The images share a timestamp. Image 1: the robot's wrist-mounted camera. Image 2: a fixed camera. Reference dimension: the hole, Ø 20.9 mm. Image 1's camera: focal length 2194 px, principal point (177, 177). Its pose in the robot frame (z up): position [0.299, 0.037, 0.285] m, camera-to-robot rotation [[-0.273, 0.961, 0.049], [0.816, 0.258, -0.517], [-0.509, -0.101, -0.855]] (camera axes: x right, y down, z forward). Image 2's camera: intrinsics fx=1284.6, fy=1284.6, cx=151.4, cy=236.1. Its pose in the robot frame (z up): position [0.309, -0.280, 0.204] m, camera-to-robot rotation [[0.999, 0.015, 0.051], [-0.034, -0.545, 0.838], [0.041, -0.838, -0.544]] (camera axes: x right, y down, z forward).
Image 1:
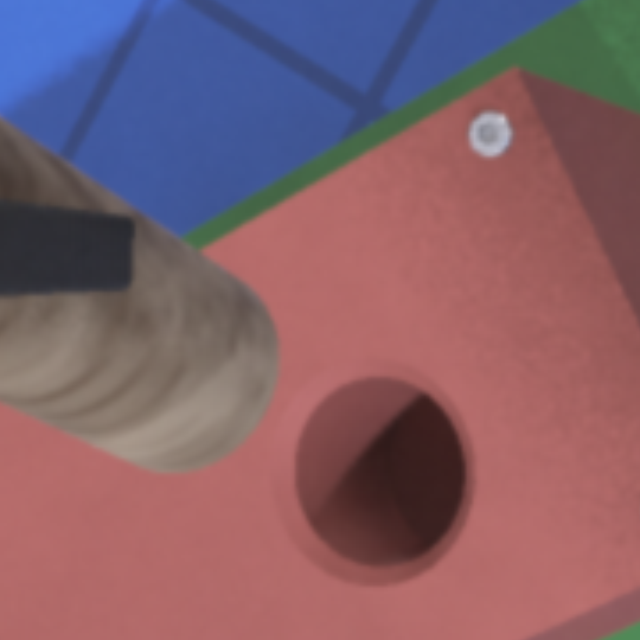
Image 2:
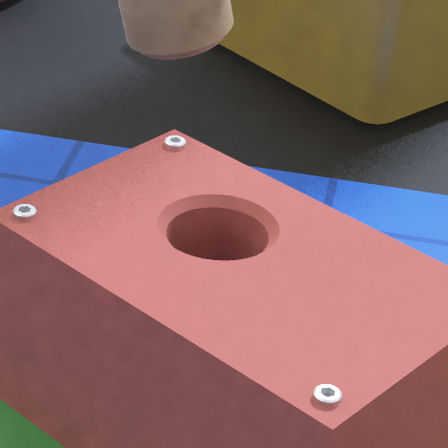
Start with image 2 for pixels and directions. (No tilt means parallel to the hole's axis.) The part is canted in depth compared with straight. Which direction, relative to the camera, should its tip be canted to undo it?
Toward the camera
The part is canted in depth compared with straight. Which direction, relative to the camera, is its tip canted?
Away from the camera
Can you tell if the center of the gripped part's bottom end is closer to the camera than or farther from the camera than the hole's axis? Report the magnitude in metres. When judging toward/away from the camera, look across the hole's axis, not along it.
closer, 0.003 m
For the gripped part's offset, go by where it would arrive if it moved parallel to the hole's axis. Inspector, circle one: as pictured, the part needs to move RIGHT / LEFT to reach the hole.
Right
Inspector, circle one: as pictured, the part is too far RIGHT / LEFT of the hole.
Left
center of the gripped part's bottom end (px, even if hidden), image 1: (191, 373)
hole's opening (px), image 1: (370, 471)
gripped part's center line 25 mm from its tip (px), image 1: (62, 300)
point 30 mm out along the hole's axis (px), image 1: (237, 475)
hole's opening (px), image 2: (218, 226)
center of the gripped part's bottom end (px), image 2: (181, 39)
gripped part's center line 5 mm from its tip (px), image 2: (176, 14)
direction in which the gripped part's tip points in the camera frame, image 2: [0.19, 0.82, 0.55]
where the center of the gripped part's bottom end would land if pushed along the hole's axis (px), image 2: (170, 229)
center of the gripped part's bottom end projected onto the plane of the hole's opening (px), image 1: (381, 382)
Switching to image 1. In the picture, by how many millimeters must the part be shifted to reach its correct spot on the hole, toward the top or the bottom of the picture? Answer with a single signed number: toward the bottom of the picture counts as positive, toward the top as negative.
+10 mm
